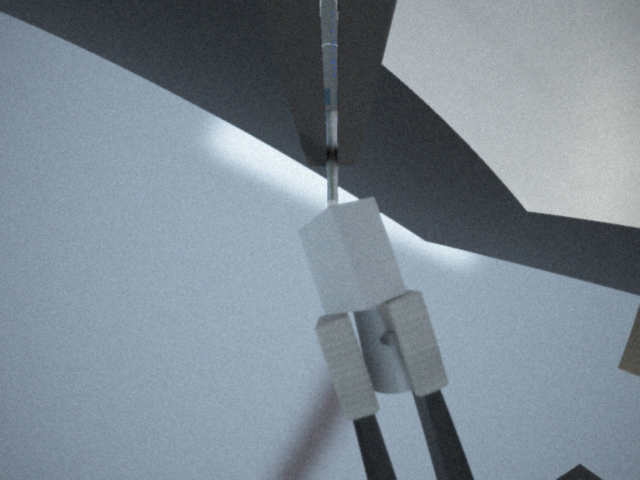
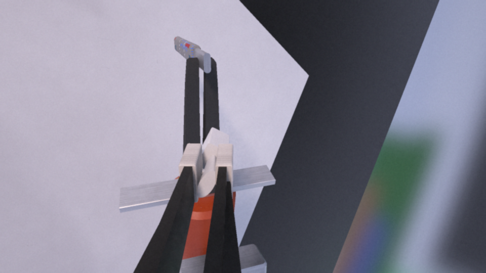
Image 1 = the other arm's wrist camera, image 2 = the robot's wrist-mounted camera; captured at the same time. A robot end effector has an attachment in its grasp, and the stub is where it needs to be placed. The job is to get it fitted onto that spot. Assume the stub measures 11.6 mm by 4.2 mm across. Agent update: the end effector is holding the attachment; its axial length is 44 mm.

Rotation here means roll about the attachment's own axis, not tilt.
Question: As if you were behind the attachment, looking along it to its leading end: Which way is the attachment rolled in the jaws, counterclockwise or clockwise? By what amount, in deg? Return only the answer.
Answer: 27.0° clockwise
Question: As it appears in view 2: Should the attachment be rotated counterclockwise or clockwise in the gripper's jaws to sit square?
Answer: Counterclockwise
